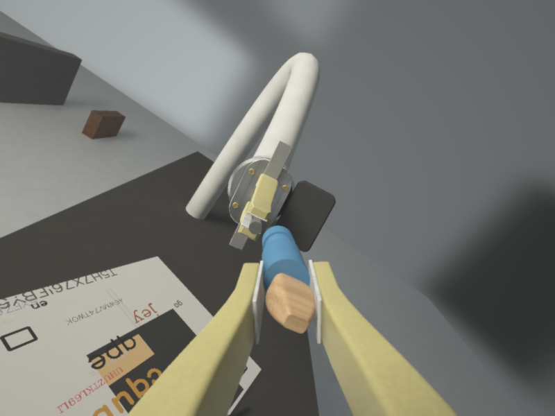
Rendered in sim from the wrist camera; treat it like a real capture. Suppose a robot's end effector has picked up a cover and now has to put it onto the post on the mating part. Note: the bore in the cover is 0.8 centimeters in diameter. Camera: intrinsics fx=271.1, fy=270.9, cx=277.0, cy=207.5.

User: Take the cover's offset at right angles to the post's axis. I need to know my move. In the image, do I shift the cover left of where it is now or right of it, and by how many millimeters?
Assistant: Left of it, 11.8 mm
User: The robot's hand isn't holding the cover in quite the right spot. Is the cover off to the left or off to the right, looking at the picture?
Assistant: It's off to the right.
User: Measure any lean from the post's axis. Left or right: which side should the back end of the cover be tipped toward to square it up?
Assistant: Left
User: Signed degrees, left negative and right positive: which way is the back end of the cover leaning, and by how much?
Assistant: +3°
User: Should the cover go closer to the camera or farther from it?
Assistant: Farther
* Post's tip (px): [255, 228]
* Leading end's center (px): [277, 240]
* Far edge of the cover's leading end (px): [276, 255]
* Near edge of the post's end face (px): [255, 221]
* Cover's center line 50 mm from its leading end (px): [290, 297]
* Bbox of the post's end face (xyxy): [248, 221, 262, 234]
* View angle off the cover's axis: 20°
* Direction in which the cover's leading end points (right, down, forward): [-0.07, -0.21, 0.97]
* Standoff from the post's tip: 25.1 mm
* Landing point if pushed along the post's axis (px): [276, 225]
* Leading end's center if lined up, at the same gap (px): [252, 243]
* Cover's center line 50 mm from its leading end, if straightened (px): [281, 297]
